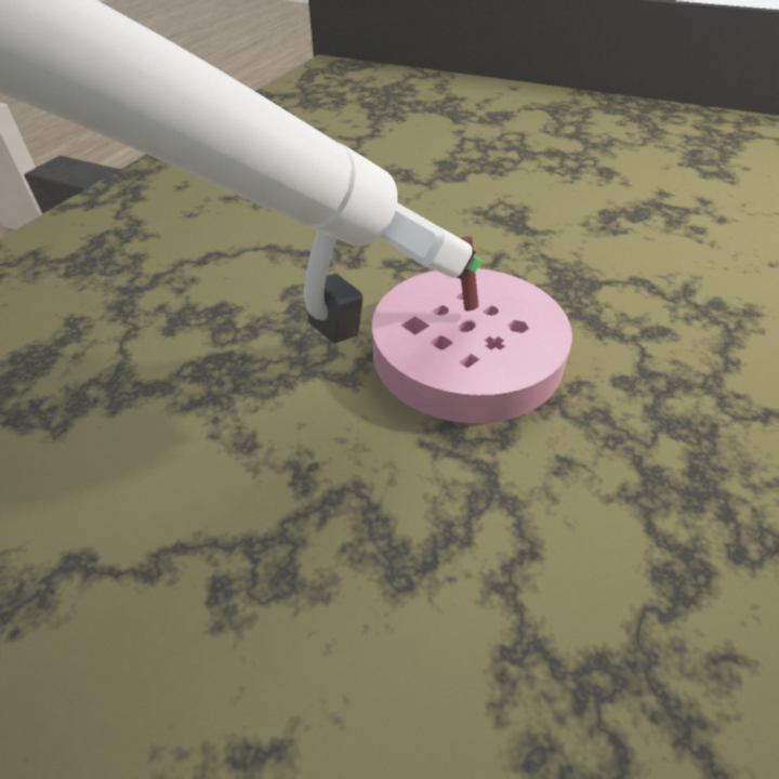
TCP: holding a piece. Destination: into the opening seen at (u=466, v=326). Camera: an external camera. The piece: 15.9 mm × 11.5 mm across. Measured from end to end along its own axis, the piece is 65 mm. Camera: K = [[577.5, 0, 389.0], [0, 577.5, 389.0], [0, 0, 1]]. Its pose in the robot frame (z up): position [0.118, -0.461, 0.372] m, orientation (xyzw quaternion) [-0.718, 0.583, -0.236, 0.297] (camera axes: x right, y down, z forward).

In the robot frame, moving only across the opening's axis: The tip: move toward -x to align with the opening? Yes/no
Yes

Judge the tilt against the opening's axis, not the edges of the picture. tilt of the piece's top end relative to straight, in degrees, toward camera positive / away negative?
-9°

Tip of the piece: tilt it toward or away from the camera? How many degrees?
Away, 9°

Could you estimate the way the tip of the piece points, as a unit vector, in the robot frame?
[-0.14, -0.20, -0.97]

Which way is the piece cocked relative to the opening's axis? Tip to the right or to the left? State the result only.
Right

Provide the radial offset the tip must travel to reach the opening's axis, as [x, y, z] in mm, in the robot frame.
[-13.9, 1.9, 0.0]

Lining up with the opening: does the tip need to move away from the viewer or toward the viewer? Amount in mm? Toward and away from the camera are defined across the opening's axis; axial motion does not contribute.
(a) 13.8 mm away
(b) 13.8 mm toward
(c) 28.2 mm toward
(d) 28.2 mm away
b

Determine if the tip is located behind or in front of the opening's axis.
Behind

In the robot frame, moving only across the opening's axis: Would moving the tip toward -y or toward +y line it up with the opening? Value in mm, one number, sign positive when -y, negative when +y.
-1.9
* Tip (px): [471, 307]
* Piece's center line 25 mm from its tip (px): [468, 282]
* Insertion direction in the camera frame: [0.01, 0.70, 0.71]
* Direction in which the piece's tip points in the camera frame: [0.18, 0.81, 0.57]
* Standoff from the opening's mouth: 11.1 mm
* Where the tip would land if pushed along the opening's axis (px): [470, 317]
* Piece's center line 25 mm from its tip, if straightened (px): [474, 284]
